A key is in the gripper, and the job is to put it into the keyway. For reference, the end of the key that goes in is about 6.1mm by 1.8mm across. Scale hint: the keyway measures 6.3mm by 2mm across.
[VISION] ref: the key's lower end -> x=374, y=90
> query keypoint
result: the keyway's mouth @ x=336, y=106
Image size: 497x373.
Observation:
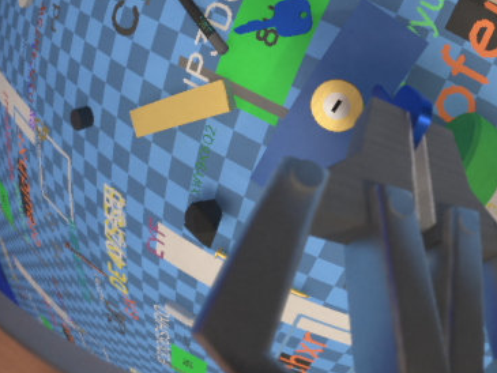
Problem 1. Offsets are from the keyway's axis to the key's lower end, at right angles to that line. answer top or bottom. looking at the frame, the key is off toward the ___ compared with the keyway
top
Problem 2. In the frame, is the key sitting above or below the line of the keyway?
Above
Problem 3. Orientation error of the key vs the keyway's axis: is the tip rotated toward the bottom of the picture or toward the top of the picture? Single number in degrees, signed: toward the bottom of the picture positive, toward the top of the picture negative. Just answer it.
-8
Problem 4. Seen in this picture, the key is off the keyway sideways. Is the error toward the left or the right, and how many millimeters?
Toward the right, 17.1 mm
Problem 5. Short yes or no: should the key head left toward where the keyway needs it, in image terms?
Yes
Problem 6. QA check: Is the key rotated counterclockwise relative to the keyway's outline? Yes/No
Yes
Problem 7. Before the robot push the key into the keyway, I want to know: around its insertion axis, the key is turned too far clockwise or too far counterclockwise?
Too far counterclockwise
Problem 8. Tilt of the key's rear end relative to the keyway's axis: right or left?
Right
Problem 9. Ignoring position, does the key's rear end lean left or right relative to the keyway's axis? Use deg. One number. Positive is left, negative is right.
-11
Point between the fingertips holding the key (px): x=404, y=127
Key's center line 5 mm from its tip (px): x=376, y=94
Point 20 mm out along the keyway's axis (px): x=328, y=115
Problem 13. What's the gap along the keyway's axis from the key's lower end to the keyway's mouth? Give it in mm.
Unclear when looking along the axis: about 12 to 26 mm. A look from the side would help.
